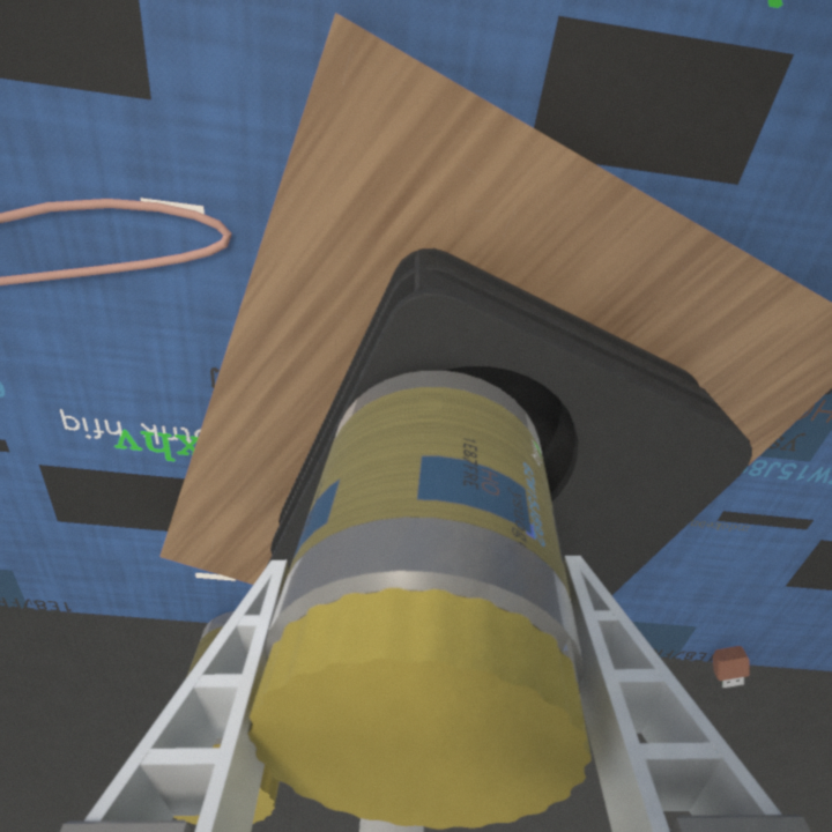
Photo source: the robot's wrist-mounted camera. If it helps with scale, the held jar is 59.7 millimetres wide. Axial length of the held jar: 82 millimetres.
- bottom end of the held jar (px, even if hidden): (436, 456)
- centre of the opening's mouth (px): (470, 459)
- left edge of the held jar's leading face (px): (344, 460)
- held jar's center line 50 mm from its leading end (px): (426, 597)
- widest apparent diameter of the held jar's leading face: 189 px
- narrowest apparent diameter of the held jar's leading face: 150 px
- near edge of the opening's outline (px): (463, 366)
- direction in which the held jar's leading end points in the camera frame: [0.07, -0.55, 0.83]
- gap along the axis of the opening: 2 mm
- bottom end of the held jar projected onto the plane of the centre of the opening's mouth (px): (436, 451)
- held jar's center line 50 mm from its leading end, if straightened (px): (443, 598)
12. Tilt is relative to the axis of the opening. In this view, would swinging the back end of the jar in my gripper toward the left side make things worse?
Yes
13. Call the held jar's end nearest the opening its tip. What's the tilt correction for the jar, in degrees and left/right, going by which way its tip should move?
4° left
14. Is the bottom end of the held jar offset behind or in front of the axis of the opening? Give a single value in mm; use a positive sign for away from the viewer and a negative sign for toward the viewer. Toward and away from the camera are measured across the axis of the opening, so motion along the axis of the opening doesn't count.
-4
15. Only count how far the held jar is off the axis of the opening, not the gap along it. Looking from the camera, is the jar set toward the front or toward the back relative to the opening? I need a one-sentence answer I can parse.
It is set toward the front.
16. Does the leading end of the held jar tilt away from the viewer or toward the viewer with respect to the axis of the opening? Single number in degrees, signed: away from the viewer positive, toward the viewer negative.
+1
